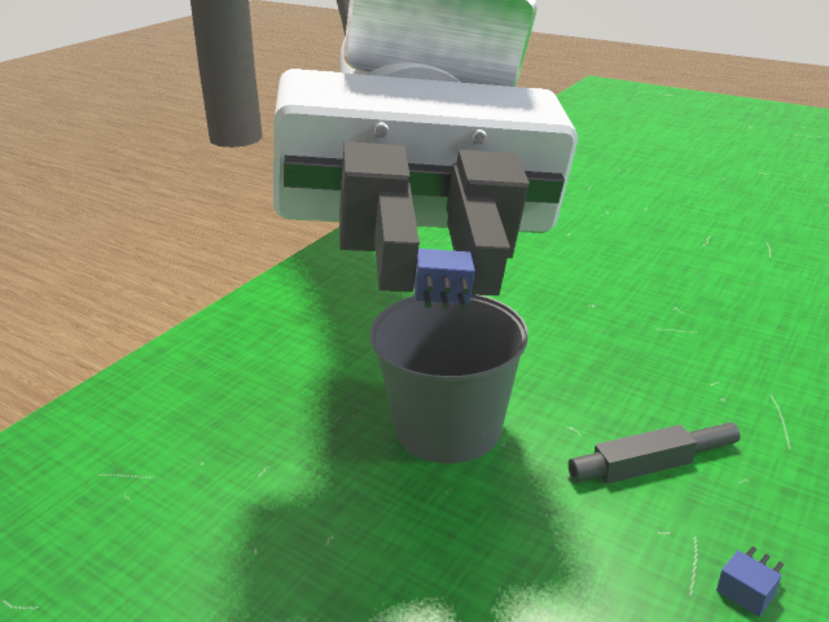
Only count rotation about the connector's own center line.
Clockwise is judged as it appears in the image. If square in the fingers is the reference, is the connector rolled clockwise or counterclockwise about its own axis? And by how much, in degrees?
0°
